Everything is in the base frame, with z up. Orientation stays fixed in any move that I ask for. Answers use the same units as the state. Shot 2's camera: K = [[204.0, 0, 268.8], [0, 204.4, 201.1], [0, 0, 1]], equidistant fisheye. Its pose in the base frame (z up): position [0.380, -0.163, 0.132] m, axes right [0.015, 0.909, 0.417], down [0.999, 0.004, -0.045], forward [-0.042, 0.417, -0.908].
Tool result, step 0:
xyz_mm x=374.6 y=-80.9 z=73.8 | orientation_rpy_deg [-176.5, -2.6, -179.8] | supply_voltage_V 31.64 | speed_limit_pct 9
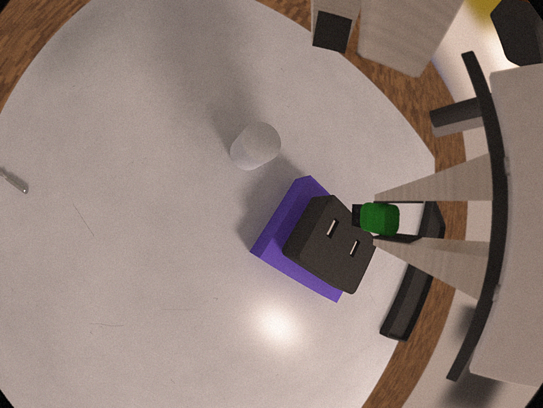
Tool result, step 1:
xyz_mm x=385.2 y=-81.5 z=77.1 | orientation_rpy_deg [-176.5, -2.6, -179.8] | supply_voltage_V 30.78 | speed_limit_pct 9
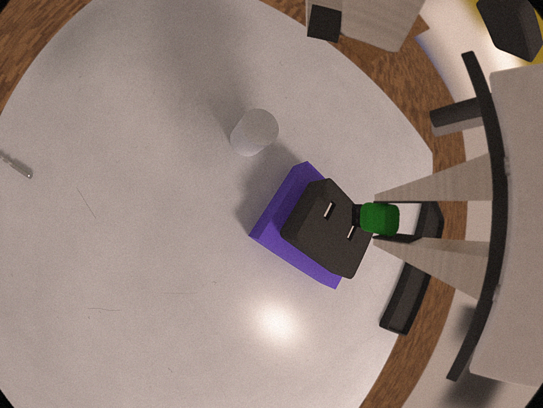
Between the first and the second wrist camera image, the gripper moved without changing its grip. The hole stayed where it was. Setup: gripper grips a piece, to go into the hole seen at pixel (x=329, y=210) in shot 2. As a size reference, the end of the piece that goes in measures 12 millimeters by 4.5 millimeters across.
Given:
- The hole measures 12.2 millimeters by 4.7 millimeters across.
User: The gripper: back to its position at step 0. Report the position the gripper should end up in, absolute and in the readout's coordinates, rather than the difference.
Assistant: x=374.6 y=-80.9 z=73.8

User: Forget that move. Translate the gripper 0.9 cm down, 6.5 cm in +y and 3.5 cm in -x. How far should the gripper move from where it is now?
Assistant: x=-35.0 y=65.0 z=-9.0

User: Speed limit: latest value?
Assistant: 9%
